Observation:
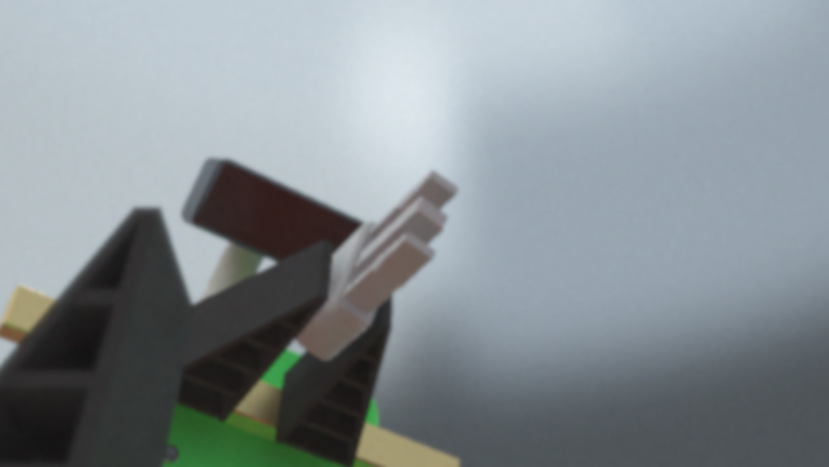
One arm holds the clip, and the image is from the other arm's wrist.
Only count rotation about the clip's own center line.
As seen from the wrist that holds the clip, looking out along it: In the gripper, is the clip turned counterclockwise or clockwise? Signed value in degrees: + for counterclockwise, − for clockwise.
12

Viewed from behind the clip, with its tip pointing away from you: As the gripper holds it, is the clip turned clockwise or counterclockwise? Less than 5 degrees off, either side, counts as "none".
counterclockwise

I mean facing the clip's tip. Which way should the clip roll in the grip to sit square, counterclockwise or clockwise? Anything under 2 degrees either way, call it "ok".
counterclockwise

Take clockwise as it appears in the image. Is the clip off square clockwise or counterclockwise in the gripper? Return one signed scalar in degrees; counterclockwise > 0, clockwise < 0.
-12
